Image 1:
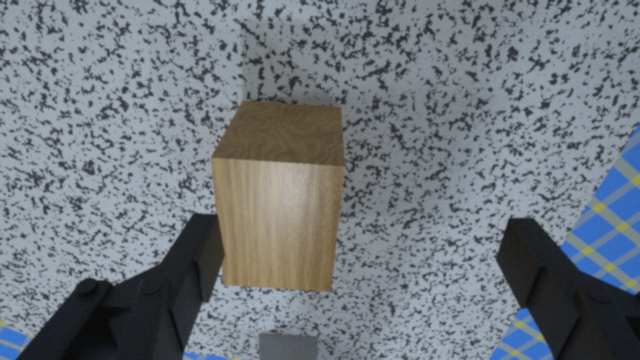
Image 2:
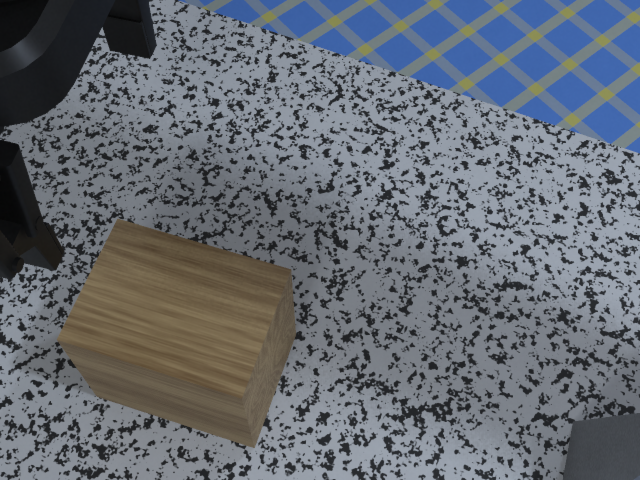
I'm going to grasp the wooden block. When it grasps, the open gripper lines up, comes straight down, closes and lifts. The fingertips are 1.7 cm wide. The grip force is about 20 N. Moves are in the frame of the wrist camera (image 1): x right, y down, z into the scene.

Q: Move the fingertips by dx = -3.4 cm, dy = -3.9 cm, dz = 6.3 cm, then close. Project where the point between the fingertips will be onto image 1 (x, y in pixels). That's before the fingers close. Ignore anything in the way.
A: (274, 135)

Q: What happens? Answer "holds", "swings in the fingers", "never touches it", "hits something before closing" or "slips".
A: holds

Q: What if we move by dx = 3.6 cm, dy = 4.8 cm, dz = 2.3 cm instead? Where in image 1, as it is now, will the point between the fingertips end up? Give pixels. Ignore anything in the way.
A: (448, 357)

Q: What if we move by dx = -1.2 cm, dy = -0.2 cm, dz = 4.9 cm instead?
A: (322, 216)

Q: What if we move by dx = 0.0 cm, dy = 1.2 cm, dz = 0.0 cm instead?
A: (360, 276)

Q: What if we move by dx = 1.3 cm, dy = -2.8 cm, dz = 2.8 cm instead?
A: (386, 154)

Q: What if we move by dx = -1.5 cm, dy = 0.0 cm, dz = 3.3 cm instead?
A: (312, 224)

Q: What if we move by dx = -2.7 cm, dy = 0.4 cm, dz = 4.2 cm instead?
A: (285, 232)

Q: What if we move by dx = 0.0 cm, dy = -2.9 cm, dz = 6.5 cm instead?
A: (346, 156)

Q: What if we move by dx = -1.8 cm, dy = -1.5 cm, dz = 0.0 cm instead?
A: (302, 189)
